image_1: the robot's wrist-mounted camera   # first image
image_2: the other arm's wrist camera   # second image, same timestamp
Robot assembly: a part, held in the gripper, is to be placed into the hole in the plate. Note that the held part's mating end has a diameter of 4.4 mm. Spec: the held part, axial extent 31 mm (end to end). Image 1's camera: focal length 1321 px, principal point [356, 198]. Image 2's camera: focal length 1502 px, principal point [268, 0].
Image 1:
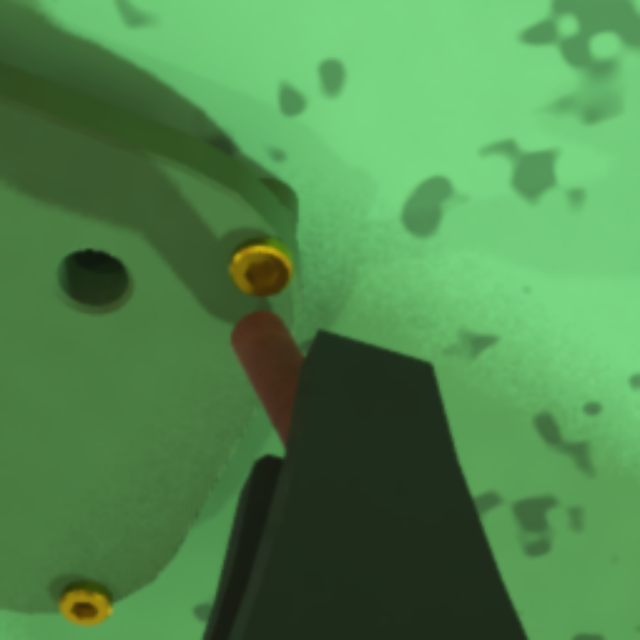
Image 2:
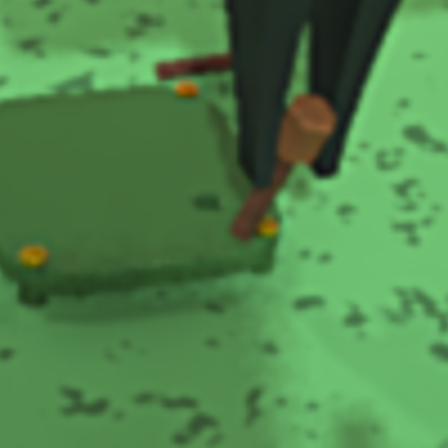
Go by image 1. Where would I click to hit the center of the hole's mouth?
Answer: [91, 281]
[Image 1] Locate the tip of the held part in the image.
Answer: [258, 335]
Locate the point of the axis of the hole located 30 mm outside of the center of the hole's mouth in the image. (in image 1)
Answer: [4, 600]
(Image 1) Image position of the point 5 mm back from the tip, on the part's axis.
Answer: [277, 370]
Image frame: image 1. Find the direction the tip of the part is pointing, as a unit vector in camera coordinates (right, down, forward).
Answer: [-0.35, -0.43, 0.83]
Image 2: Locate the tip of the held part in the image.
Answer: [241, 231]
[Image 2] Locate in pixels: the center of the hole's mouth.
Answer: [208, 201]
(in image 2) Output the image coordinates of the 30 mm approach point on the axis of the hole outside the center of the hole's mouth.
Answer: [220, 58]
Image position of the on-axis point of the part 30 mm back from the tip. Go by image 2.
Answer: [311, 114]
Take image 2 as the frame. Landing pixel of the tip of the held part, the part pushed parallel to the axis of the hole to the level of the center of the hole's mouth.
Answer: [240, 240]
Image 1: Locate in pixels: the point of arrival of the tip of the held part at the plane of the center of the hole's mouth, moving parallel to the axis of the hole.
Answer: [259, 319]
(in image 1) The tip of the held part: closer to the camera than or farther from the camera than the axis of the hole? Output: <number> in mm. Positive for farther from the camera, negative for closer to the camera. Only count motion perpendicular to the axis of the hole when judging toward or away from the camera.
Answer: 0.9
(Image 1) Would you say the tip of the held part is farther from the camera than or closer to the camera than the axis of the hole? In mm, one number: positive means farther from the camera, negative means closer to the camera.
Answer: 0.9
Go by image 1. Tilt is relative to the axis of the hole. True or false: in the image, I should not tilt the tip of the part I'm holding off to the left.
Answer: True
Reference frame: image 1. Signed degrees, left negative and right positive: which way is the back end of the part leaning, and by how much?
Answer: +19°
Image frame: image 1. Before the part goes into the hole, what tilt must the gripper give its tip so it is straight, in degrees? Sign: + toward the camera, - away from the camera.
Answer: +11°
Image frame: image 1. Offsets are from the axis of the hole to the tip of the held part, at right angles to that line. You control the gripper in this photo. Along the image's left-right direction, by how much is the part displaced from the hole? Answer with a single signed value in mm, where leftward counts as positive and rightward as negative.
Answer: -13.1 mm
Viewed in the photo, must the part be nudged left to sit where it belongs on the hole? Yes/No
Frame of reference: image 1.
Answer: Yes
